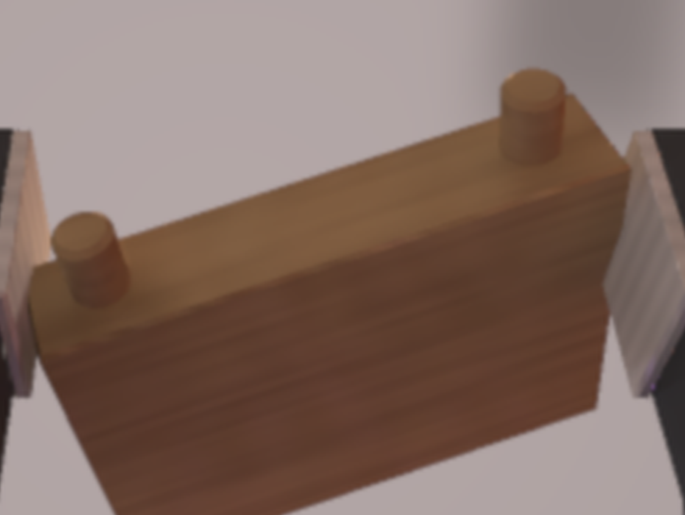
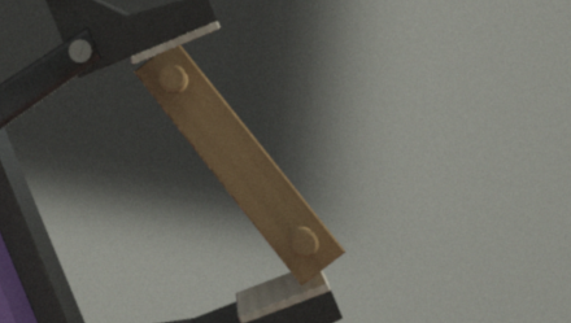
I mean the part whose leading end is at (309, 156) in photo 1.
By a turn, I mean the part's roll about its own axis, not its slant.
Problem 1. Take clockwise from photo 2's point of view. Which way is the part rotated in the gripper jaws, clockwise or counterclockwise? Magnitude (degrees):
Counterclockwise, 16 deg

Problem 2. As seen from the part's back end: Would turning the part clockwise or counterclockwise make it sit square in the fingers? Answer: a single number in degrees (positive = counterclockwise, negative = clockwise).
16

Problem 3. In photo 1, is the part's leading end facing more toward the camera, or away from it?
Toward

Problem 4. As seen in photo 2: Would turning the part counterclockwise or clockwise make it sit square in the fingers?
Clockwise
